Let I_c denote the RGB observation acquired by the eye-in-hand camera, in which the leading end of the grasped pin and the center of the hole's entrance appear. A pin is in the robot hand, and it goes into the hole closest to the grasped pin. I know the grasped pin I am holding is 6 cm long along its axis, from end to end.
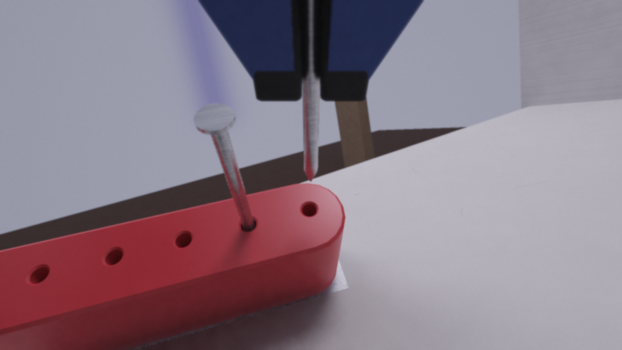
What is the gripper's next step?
It's lined up and straight, so push it straight in.
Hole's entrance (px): (309, 209)
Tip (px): (310, 181)
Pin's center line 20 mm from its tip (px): (310, 123)
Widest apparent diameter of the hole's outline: 15 px
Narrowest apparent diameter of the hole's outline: 13 px
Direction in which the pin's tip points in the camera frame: [0.00, 0.61, 0.79]
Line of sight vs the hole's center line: 32°
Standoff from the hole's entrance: 13.6 mm
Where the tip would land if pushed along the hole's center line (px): (310, 209)
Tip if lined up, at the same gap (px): (309, 181)
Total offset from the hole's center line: 0.4 mm
